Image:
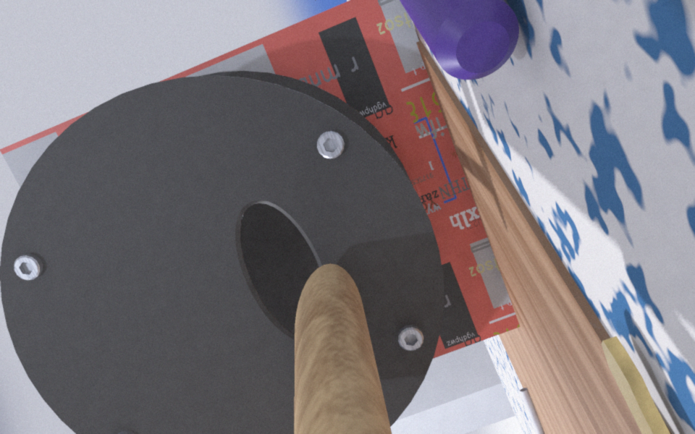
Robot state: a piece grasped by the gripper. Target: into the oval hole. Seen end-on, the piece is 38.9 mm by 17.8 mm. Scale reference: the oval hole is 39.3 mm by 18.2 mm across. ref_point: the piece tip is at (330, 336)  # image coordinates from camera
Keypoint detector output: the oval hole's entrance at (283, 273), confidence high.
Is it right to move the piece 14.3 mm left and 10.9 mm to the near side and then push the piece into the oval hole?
No. Swing the piece's rear end 5° left and 3° to the near side, pivoting on its tip. Roll it 22° counterclockwise, as seen from its rear end. Then make that move, and push it straight in.

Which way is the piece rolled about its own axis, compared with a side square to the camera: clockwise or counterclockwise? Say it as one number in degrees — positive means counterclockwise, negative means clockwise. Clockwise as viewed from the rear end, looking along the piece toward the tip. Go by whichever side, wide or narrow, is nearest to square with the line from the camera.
-5
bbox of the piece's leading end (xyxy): [294, 265, 365, 402]
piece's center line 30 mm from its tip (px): (337, 406)
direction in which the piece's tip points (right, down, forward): [-0.08, -0.30, 0.95]
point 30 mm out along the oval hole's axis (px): (270, 320)
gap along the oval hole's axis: 9.6 mm
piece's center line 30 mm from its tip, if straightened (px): (326, 399)
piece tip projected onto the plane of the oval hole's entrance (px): (331, 320)
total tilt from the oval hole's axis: 6°
